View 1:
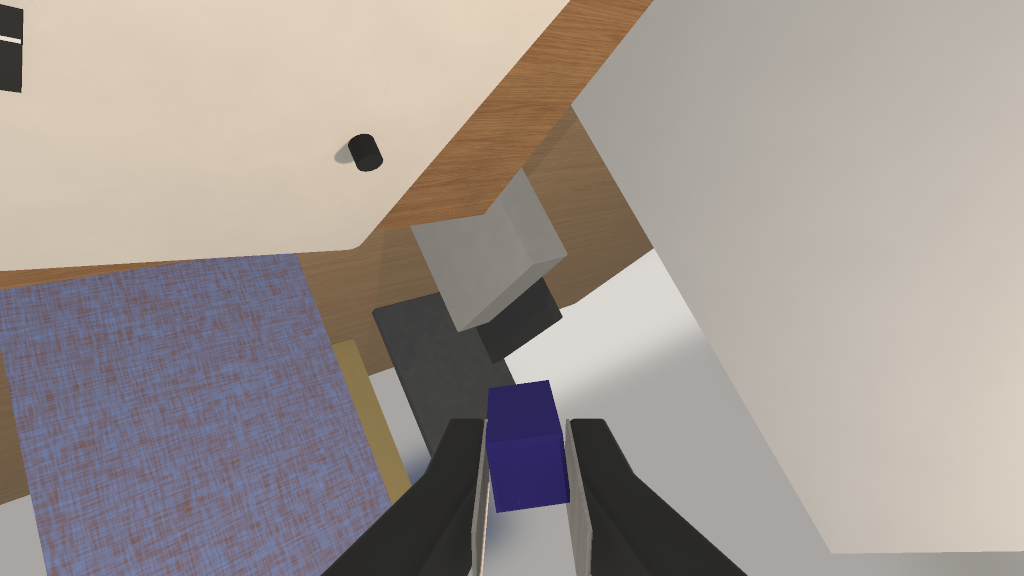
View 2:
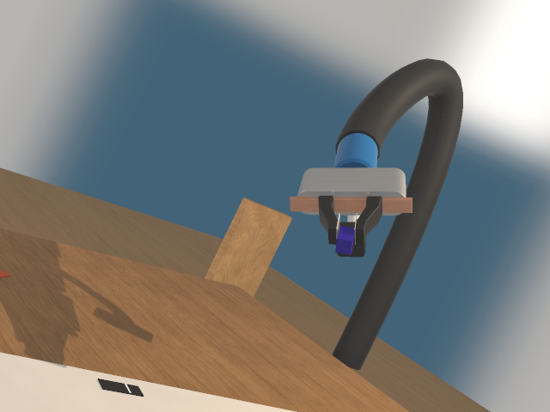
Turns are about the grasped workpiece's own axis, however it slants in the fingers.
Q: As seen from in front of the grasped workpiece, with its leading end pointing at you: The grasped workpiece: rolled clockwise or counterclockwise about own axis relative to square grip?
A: Clockwise
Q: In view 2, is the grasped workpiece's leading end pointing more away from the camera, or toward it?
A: Toward
